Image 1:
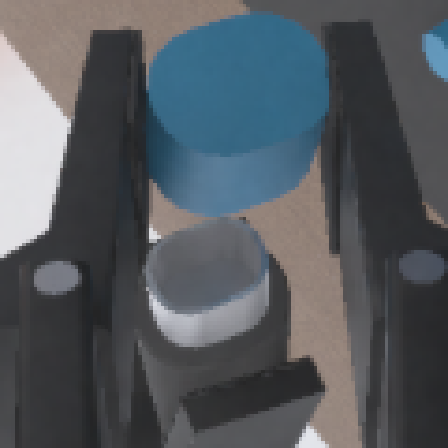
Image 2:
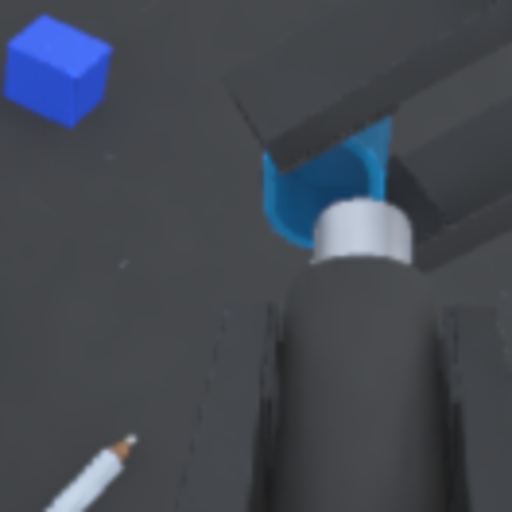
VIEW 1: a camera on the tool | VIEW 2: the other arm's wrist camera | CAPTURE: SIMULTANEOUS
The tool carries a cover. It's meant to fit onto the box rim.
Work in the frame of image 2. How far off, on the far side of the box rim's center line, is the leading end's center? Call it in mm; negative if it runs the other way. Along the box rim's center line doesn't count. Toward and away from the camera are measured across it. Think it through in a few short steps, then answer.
Image 2: leading end at [321, 192], box rim at [362, 247]
Image 1: leading end at [229, 148], box rim at [206, 265]
Let g be the gap along the axis, d the offset away from image 2's camera, and s the offset to the right in image 2
s ≈ -6.1 mm
In image 2 it looks 8.2 mm out along the axis: 0.69 g - 0.72 d - 0.02 s = 8.2
In image 1 it looks 4.7 mm across the axis (right is positive): 0.95 d + 0.3 s = 4.7
Solving: g = 18.9 mm, d = 6.9 mm
Answer: 6.9
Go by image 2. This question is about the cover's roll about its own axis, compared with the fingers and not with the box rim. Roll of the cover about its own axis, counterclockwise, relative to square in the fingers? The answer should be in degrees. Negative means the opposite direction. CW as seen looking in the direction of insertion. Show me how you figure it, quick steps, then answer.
Across its leading end, its midline runs from [262, 188] to [381, 196]
Square in the fingers, that would run from [266, 206] to [378, 178]
So it's rolled about 21° counterclockwise
Answer: 21
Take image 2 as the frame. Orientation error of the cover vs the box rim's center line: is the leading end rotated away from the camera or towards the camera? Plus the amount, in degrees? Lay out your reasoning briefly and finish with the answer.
Leading end at [321, 192]
10 mm back along its center line: [328, 155]
If it were straight, that would be at [323, 150]
The difference has a component of 4.5 px away from the camera
At about 4.92 px/mm, that's 4.5 / 4.92 = 0.9 mm
Its tail end leans asin(0.9 / 10) = 5° that way, so its leading end points towards the camera
Answer: towards, 5°
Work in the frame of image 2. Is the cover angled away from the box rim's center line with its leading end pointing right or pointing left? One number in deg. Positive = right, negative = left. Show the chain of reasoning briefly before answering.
Leading end at [321, 192]
10 mm back along its center line: [328, 155]
If it were straight, that would be at [323, 150]
The difference has a component of 4.7 px right
At about 6.41 px/mm, that's 4.7 / 6.41 = 0.7 mm
Its tail end leans asin(0.7 / 10) = 4° that way, so its leading end points left
Answer: -4
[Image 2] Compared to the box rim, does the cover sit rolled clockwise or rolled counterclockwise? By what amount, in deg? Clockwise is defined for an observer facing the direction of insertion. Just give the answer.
counterclockwise, 1°
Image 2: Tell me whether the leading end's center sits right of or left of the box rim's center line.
left
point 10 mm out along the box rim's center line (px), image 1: [203, 234]
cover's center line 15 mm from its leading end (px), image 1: [239, 91]
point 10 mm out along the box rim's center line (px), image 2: [363, 199]
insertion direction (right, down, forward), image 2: [0.00, 0.73, -0.69]
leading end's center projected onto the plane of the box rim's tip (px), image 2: [317, 281]
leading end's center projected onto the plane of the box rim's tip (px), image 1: [233, 211]
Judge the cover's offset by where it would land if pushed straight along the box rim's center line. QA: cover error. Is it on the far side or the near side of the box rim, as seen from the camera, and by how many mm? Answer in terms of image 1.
Far side, 8.0 mm
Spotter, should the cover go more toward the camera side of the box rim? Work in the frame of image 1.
Yes
